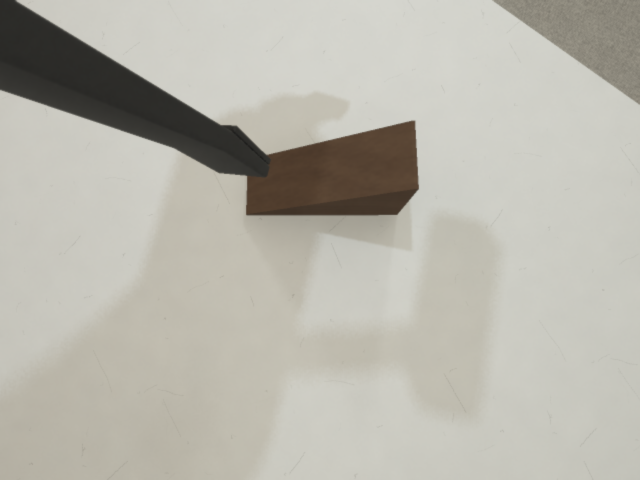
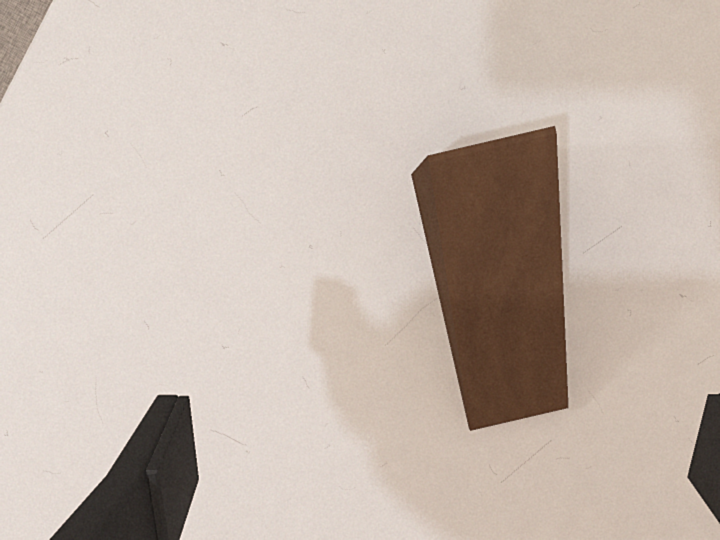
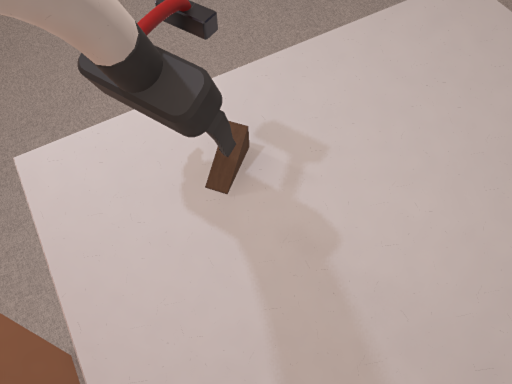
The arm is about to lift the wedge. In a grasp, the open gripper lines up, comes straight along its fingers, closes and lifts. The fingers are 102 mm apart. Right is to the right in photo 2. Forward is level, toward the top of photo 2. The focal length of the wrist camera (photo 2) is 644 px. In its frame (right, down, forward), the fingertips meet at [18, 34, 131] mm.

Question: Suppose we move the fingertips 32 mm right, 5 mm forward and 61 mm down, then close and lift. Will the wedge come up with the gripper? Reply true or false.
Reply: false

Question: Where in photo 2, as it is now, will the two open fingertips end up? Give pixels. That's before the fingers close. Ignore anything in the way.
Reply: [351, 358] and [692, 357]

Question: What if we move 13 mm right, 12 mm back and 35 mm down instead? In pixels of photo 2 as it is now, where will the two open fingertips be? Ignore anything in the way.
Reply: [278, 440] and [671, 438]

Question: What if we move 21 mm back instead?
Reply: [196, 538] and [693, 535]

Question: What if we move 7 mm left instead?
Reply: [161, 437] and [663, 435]

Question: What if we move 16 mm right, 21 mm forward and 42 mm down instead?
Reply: [291, 312] and [672, 311]
